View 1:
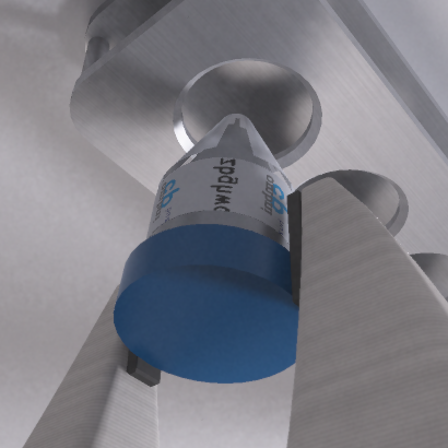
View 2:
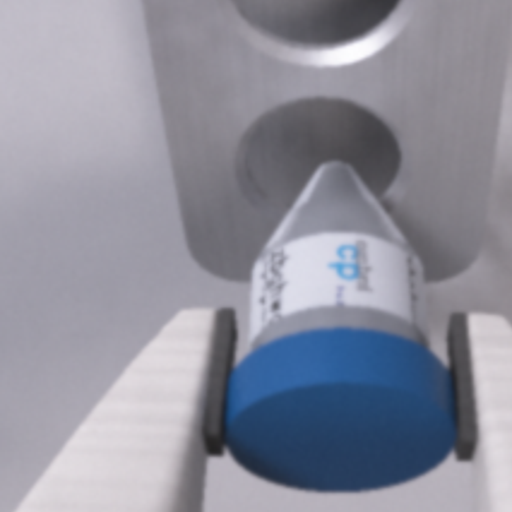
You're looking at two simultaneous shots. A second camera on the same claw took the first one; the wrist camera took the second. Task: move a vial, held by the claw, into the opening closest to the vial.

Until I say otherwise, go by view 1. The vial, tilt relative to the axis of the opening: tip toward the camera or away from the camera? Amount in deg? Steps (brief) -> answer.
If it were straight, the vial would be seen about 40° from end-on
It's seen about 38° from end-on
Its rear end leans 40 - 38 = 2° toward the camera, so its tip points away from the camera
Answer: Away, 2°

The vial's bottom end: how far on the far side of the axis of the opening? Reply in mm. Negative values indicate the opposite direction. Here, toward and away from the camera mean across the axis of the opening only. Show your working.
View 1: tip at [236, 126], opening at [247, 122]
View 2: tip at [335, 175], opening at [323, 169]
Let g be the gap along the axis, d the offset away from view 1's camera, and s the offset to the right in view 1
s ≈ -2.3 mm
In view 1 it looks 0.8 mm out along the axis: 0.64 g + 0.77 d + 0.01 s = 0.8
In view 2 it looks 0.8 mm out along the axis: 0.63 g - 0.64 d - 0.44 s = 0.8
Solving: g = 0.4 mm, d = 0.7 mm
Answer: 0.7

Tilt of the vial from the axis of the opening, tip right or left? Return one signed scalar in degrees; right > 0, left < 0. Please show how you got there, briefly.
Tip at [236, 126]
50 mm back along its center line: [213, 313]
If it were straight, that would be at [235, 321]
The difference has a component of 22.0 px left
At about 5.98 px/mm, that's 22.0 / 5.98 = 3.7 mm
Its rear end leans asin(3.7 / 50) = 4° that way, so its tip points right
Answer: 4

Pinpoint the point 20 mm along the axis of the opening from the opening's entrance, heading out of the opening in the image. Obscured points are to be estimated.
[247, 189]

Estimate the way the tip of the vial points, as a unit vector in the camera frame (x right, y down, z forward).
[0.10, -0.76, 0.64]

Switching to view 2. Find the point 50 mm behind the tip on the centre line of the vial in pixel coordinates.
[340, 423]

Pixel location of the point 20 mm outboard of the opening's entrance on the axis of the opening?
[319, 248]

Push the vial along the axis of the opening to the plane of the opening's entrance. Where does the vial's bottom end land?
[335, 173]

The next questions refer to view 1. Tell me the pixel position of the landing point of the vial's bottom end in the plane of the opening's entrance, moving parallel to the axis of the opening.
[236, 125]

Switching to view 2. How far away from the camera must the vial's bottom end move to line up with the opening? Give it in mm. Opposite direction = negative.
-0.7

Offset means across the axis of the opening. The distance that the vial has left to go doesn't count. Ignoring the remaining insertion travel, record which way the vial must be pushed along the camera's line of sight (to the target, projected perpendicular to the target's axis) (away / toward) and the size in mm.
Toward, 0.7 mm
